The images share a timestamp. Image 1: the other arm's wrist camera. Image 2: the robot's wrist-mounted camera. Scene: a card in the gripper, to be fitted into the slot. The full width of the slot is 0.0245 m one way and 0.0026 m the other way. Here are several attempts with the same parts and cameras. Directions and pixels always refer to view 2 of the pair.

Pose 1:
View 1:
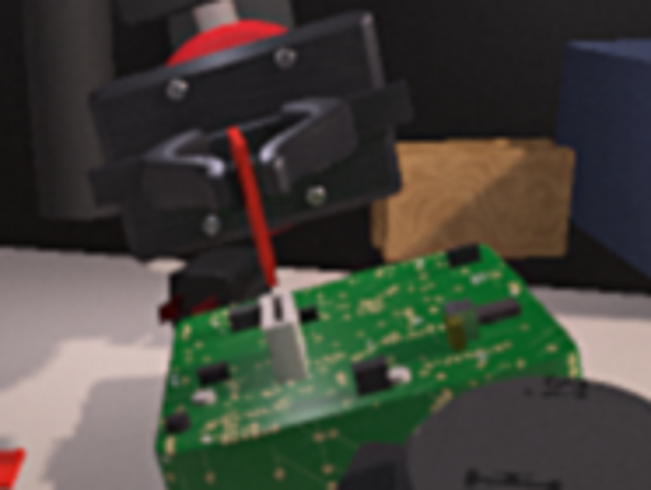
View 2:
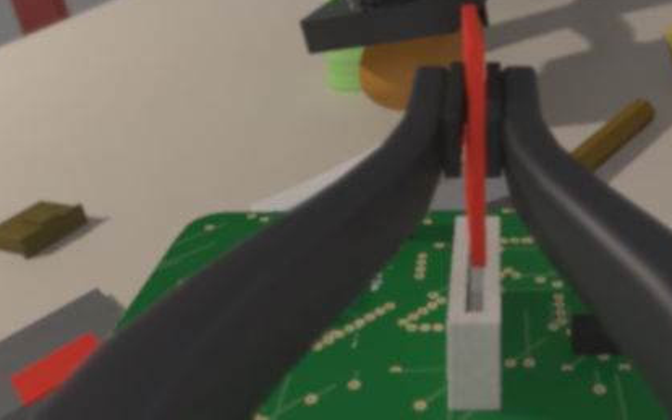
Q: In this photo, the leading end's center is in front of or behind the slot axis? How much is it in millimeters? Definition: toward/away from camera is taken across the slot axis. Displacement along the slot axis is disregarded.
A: In front, 2.5 mm
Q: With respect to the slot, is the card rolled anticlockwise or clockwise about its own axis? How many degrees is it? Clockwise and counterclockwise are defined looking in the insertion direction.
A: Anticlockwise, 4°
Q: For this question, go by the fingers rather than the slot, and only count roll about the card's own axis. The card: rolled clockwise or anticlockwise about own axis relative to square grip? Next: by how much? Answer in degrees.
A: Anticlockwise, 4°
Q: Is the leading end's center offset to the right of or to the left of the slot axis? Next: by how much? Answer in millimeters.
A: Left, 0.1 mm

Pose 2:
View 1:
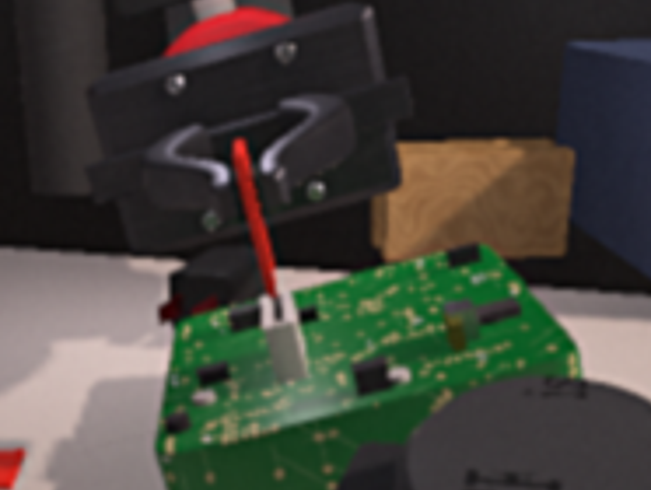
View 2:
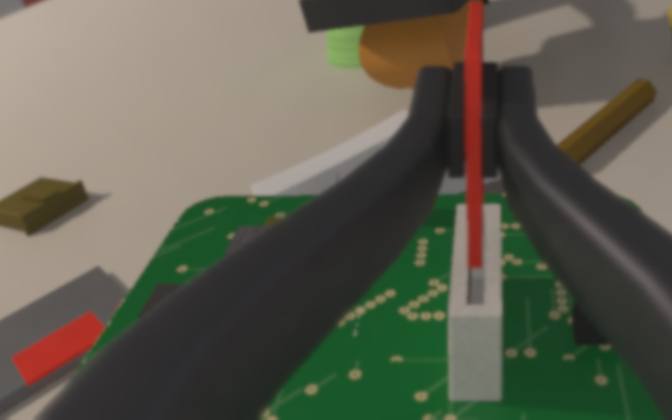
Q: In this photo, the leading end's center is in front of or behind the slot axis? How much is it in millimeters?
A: 0.0 mm
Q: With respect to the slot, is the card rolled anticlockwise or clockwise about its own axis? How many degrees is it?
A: 0°
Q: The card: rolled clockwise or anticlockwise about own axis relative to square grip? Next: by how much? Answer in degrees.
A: 0°
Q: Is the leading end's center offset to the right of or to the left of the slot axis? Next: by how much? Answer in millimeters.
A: 0.0 mm

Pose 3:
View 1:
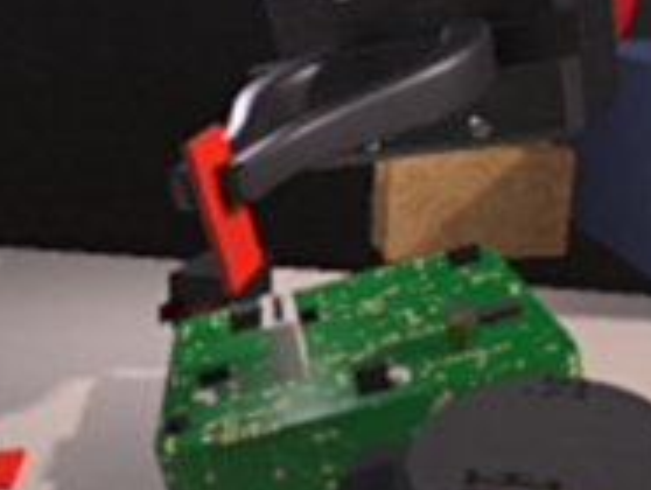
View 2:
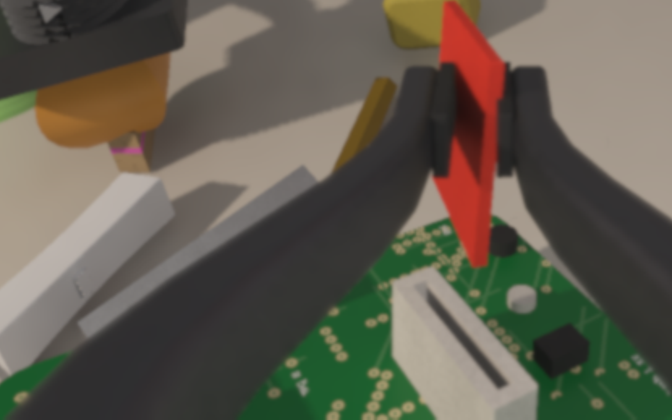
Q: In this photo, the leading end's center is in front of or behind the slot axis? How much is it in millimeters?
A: Behind, 11.2 mm
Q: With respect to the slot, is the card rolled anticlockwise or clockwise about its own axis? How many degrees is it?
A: Clockwise, 15°
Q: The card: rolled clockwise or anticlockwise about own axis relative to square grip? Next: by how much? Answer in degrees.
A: Anticlockwise, 18°
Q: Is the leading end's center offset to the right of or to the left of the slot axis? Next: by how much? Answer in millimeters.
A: Left, 0.8 mm

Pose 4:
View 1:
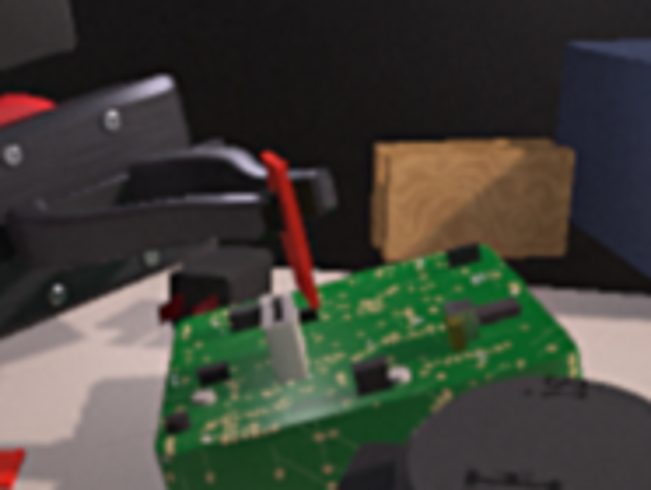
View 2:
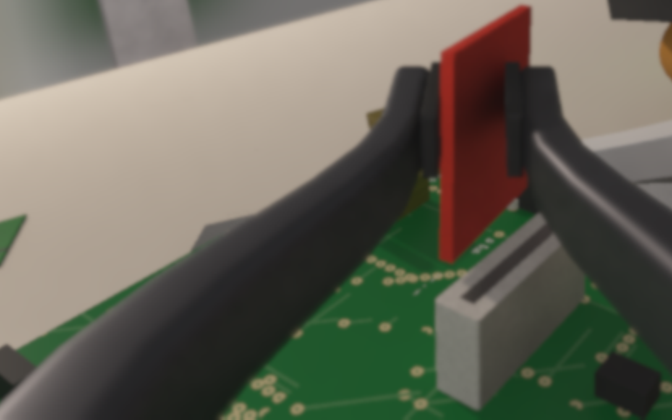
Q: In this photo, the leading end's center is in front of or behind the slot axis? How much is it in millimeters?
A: Behind, 7.0 mm
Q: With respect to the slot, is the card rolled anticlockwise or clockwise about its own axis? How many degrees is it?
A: Anticlockwise, 7°
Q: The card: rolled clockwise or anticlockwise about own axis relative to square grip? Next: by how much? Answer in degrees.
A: Clockwise, 28°
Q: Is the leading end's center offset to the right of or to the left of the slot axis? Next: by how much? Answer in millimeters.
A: Left, 4.5 mm

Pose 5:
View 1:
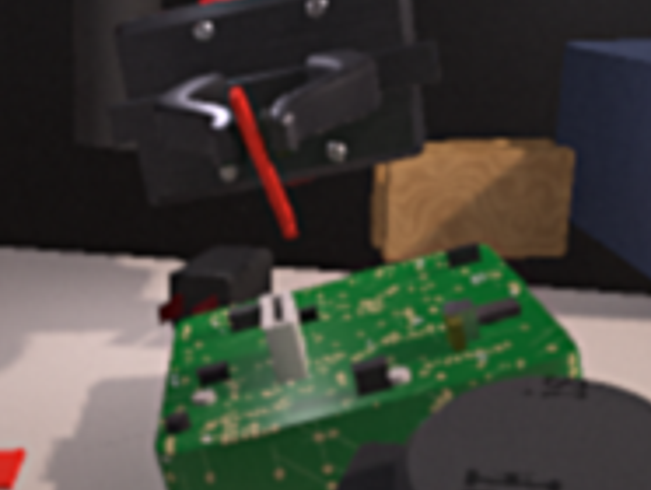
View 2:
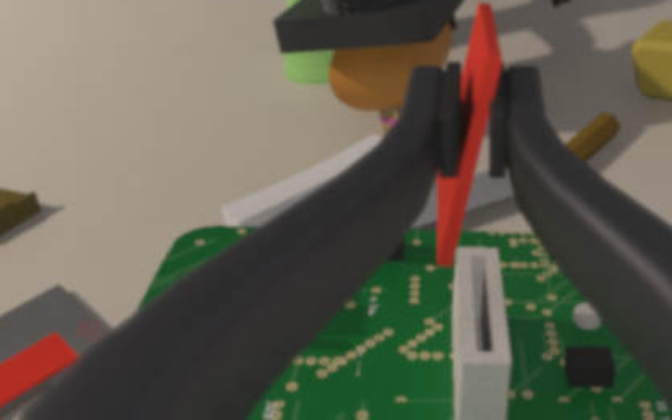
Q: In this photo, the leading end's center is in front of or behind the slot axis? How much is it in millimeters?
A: In front, 4.6 mm
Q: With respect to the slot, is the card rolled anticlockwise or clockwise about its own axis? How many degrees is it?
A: 0°
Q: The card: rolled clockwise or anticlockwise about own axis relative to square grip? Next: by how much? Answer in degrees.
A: Anticlockwise, 4°
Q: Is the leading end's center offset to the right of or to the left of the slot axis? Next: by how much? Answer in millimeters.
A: Left, 6.8 mm
